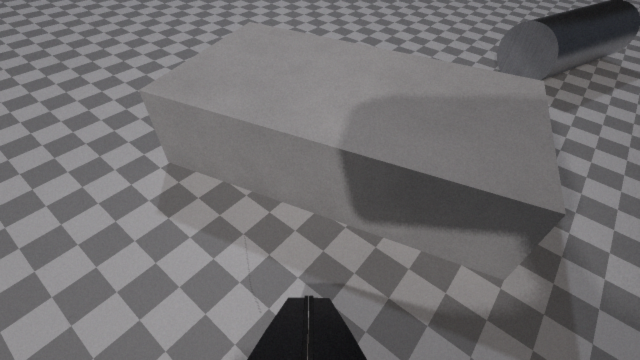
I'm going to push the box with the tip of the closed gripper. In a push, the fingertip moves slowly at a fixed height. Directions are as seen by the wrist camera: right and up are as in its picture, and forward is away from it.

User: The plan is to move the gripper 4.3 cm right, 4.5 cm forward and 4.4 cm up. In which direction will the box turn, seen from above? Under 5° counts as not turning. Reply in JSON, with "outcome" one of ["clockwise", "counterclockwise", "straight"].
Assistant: {"outcome": "counterclockwise"}
